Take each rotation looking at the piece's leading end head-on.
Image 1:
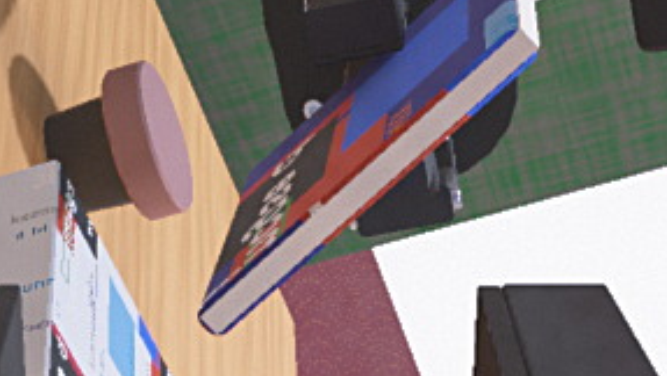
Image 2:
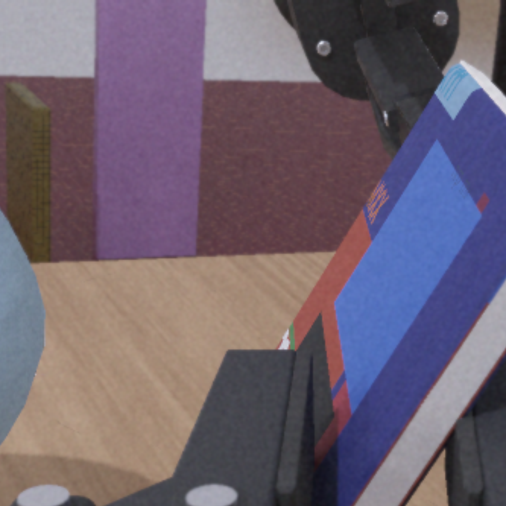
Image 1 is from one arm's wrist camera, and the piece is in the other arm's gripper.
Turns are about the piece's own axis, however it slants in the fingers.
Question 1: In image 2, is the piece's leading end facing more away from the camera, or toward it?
Away
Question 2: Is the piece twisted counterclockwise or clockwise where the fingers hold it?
Counterclockwise
